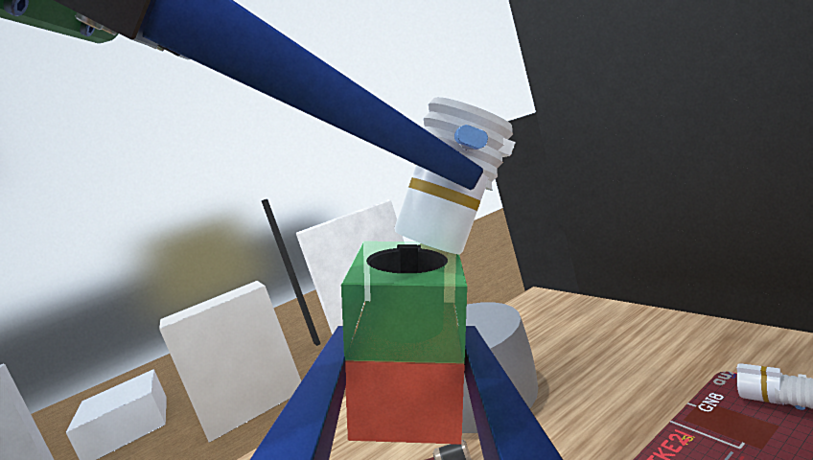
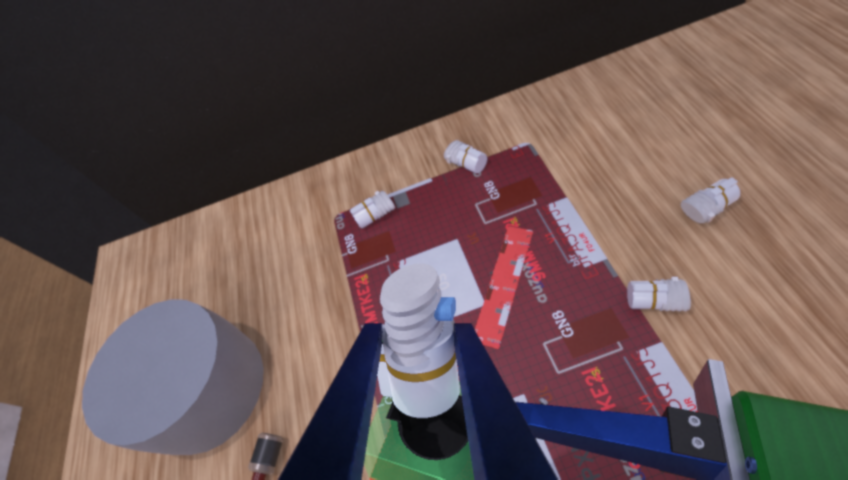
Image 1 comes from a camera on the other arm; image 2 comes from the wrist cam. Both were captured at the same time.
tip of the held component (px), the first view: (427, 242)
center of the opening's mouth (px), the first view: (407, 259)
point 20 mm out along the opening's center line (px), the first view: (407, 197)
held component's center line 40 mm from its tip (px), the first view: (468, 124)
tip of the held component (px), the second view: (426, 393)
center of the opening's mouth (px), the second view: (435, 420)
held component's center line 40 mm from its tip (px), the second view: (411, 292)
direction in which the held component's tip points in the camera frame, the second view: [0.12, 0.93, 0.36]
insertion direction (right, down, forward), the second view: [0.06, 0.73, 0.68]
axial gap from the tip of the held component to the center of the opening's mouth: 4.2 mm
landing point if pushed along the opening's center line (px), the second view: (426, 399)
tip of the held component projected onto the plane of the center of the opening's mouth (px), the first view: (427, 254)
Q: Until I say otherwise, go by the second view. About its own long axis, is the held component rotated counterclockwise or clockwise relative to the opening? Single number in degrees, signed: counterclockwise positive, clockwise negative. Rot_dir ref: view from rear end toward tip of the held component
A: 6.2
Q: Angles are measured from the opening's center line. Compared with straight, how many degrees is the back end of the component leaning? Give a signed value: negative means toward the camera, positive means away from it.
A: +21.4°
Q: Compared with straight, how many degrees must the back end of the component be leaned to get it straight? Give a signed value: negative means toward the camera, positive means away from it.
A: -21.4°
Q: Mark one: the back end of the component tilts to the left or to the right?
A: left
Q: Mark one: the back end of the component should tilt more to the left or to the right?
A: right
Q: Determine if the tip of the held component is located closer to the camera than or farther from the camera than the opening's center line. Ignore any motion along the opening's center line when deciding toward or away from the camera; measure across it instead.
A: farther
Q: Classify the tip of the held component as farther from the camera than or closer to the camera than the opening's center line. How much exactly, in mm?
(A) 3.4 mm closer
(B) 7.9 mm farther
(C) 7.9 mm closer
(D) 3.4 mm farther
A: B
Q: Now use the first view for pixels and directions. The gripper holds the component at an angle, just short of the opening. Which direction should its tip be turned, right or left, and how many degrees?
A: Right, 18.9 degrees
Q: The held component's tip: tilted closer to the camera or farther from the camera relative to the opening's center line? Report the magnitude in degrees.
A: closer, 10.6°
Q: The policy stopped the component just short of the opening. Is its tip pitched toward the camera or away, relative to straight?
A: Its tip is pitched toward the camera.
